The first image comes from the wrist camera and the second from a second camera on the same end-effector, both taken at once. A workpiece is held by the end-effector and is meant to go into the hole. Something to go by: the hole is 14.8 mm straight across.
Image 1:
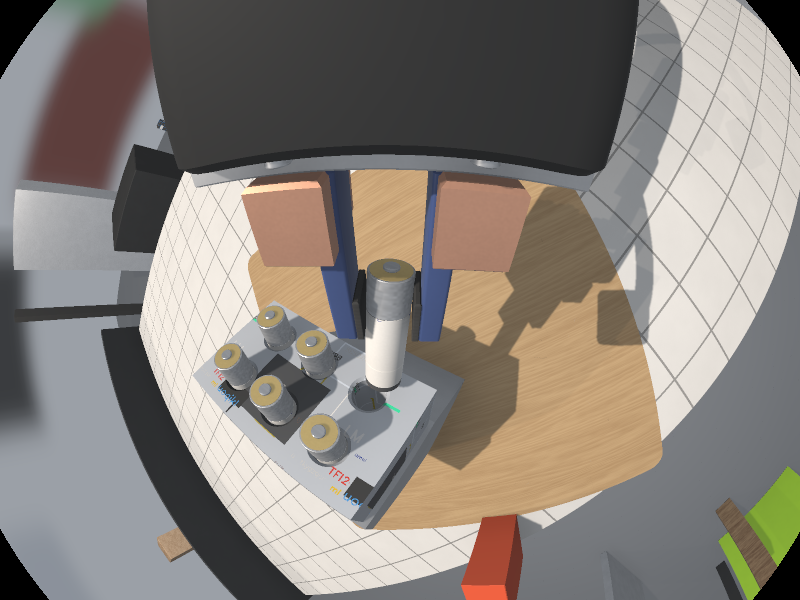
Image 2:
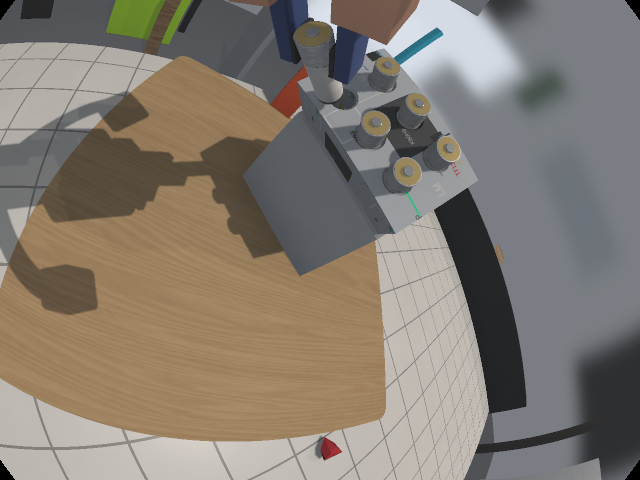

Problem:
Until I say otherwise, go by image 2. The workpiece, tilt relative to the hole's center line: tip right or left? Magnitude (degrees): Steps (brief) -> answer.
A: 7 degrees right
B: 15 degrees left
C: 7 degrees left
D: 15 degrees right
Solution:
Tip at x=329, y=93
50 mm back along its center line: x=312, y=33
If it were straight, that would be at x=332, y=24
The difference has a component of 18.1 px left
At about 2.85 px/mm, that's 18.1 / 2.85 = 6.4 mm
Its tail end leans asin(6.4 / 50) = 7° that way, so its tip points right
So: A
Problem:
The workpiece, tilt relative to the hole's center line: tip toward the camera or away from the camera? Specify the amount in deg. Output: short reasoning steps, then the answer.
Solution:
If it were straight, the workpiece would be seen about 34° from end-on
It's seen about 29° from end-on
Its tail end leans 34 - 29 = 5° toward the camera, so its tip points away from the camera
So: 5 degrees away
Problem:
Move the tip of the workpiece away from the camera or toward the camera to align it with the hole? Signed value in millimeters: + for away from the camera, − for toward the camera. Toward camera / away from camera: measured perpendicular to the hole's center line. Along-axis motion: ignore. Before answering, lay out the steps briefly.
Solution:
Image 2: tip at x=329, y=93, hole at x=343, y=97
Image 1: tip at x=383, y=378, hole at x=368, y=393
Let g be the gap along the axis, d the offset away from image 2's camera, and s the offset to the right in image 2
s ≈ -7.3 mm
In image 2 it looks 1.4 mm out along the axis: 0.55 g + 0.84 d + 0.04 s = 1.4
In image 1 it looks 5.1 mm out along the axis: 0.46 g - 0.87 d - 0.17 s = 5.1
Solving: g = 5.4 mm, d = -1.6 mm
So: 1.6
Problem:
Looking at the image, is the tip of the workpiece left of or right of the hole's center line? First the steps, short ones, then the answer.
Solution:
Tip at x=329, y=93, hole at x=343, y=97
Gap along the axis ≈ 5.5 mm
Pushed straight in, it lands at x=329, y=98
Its miss has a component of 13.2 px left
Scale that way ≈ 1.82 px/mm
Offset = 13.2 / 1.82 = 7.3 mm
So: Left
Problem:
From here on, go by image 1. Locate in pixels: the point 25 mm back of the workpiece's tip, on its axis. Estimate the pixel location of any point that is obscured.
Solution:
x=386, y=333
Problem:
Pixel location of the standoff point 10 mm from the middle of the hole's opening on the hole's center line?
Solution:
x=366, y=381
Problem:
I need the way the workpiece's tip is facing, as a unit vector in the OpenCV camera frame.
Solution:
[-0.09, 0.80, 0.60]
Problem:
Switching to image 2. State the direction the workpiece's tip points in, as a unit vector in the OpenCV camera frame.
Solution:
[0.15, -0.11, 0.98]
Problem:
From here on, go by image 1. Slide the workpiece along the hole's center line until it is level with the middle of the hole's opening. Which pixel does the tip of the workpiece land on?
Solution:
x=383, y=384
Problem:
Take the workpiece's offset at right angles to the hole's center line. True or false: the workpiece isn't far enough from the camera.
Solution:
False
